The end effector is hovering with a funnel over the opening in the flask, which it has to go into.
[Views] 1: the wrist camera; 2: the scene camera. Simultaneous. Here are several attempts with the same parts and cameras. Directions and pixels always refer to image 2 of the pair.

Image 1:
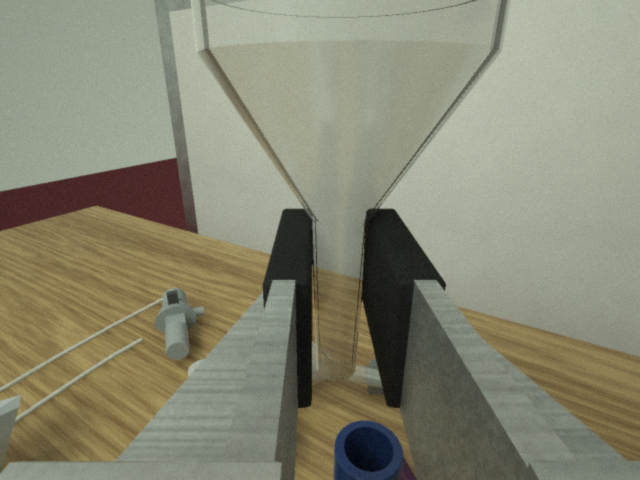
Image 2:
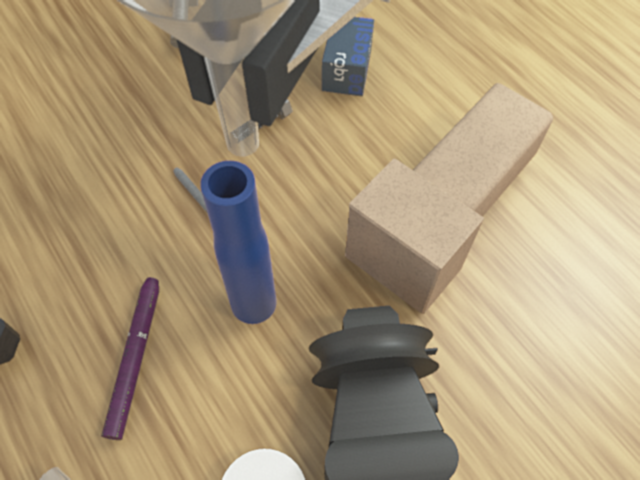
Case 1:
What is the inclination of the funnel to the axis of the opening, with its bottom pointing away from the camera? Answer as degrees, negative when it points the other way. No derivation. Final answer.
0
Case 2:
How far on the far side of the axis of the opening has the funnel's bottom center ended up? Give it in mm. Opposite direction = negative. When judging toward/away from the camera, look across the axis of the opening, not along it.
-6.9

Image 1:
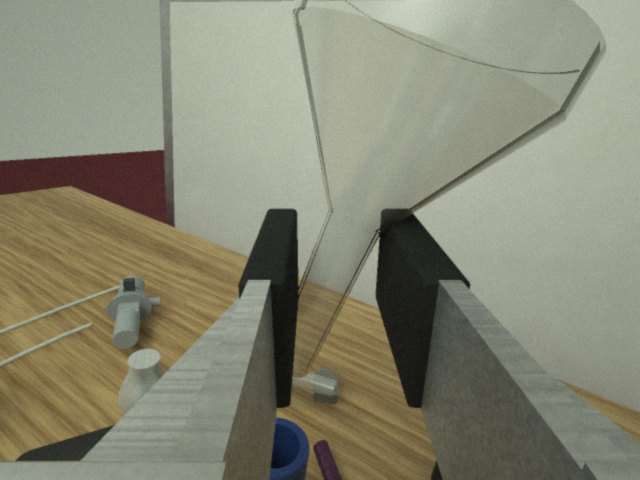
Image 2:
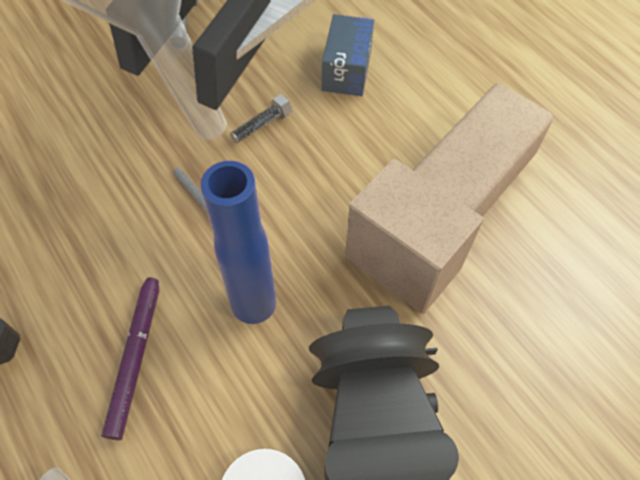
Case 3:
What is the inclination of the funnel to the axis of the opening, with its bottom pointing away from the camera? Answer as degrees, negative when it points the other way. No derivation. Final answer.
-9
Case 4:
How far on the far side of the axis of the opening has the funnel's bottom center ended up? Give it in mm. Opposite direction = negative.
1.1
